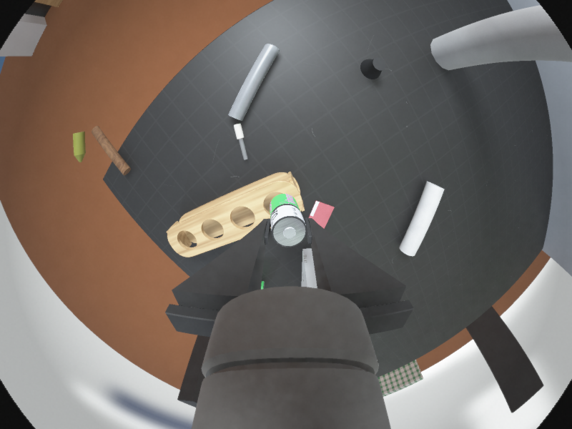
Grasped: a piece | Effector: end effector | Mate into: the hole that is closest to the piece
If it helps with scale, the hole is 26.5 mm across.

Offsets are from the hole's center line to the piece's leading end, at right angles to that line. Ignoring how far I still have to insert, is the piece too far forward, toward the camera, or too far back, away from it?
It's too far forward.
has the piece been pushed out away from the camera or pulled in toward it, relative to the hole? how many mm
pulled in toward the camera, 2.4 mm
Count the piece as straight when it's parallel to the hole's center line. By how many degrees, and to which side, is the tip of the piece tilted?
5.6° to the left
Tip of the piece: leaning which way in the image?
Left
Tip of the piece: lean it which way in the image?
Right
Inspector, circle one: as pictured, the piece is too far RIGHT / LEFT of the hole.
Right
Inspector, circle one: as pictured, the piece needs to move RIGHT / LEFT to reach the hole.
Left
